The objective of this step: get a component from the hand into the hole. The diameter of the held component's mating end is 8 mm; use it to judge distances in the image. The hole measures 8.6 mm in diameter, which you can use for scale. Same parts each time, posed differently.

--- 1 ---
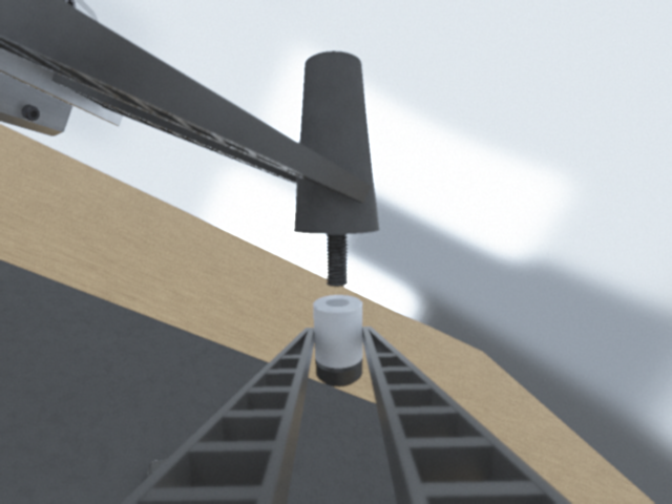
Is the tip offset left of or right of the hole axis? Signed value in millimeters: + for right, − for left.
0

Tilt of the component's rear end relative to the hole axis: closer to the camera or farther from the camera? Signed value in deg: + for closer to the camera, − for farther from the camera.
0

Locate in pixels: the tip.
(337, 284)

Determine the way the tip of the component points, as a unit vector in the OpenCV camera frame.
[0.02, 0.99, 0.17]

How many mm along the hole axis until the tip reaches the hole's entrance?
7 mm

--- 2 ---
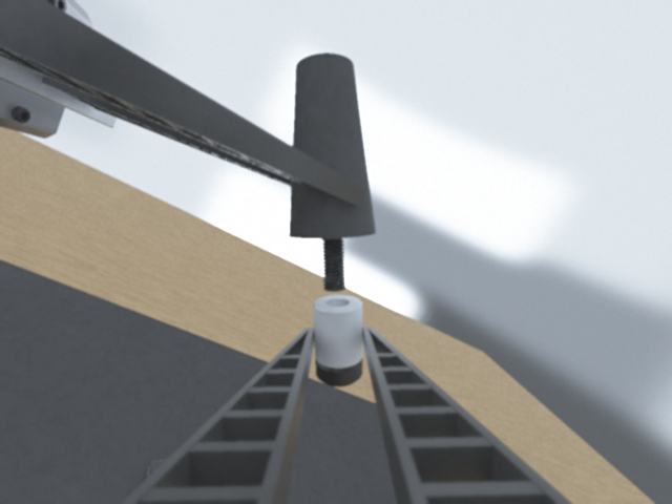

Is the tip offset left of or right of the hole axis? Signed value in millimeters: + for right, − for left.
-1

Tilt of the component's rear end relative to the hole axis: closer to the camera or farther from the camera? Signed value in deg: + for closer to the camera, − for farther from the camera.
-1

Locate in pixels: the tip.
(334, 288)

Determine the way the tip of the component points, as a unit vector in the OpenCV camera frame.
[0.04, 0.99, 0.16]

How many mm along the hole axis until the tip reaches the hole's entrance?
6 mm

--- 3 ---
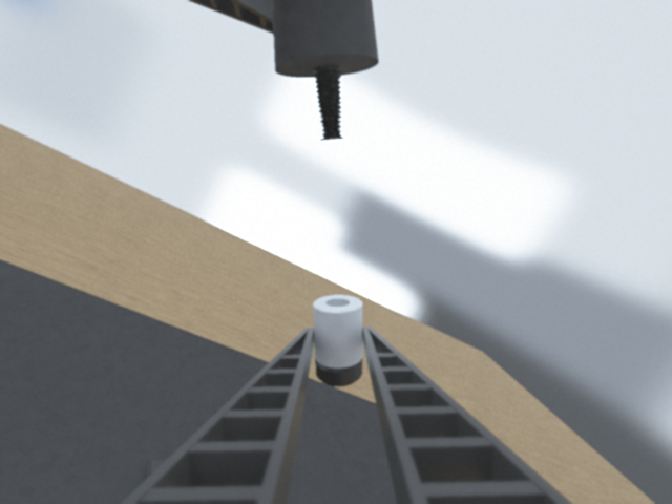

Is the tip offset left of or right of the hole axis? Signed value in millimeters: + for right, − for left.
-1

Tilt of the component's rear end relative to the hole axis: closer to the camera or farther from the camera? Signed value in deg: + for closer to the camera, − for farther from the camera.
13

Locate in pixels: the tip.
(332, 140)

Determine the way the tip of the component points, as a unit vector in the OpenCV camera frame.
[0.08, 0.92, 0.38]

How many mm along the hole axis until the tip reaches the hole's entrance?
54 mm

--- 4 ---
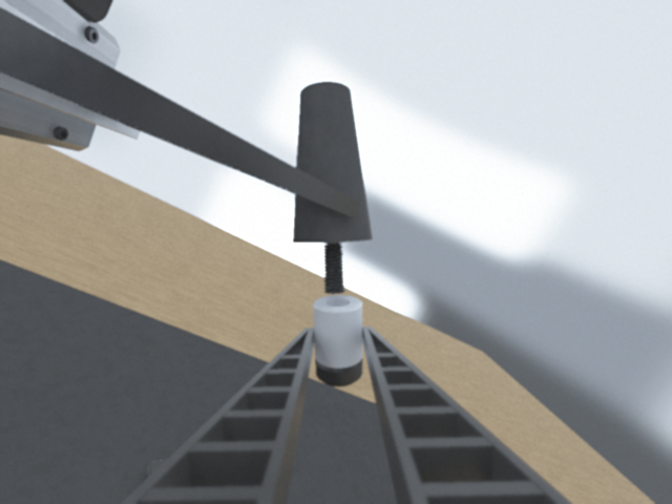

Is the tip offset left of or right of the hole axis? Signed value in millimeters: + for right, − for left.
-1

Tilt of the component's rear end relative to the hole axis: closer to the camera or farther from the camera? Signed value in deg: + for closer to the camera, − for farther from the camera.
-5

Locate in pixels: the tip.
(334, 291)

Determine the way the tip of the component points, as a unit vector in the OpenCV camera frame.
[0.05, 1.00, 0.09]

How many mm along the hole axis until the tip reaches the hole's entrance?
2 mm

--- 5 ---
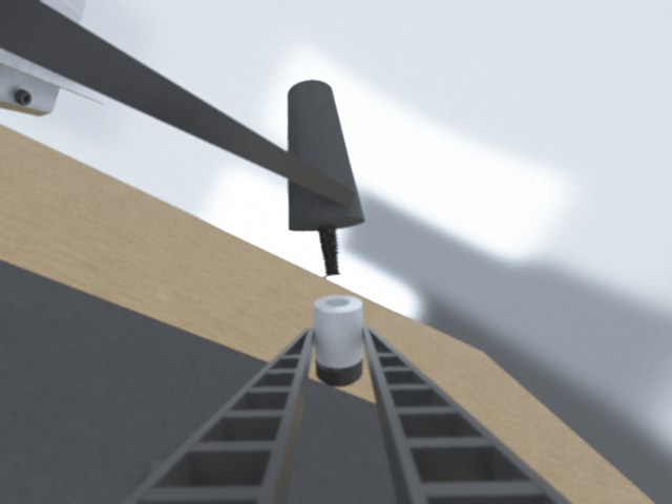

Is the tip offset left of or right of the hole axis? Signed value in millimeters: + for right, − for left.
-2

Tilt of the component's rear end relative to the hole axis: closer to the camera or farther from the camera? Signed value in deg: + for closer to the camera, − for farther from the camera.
-13

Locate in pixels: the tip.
(332, 276)

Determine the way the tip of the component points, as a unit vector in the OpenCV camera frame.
[0.12, 0.99, -0.06]

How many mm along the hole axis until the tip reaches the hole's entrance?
8 mm
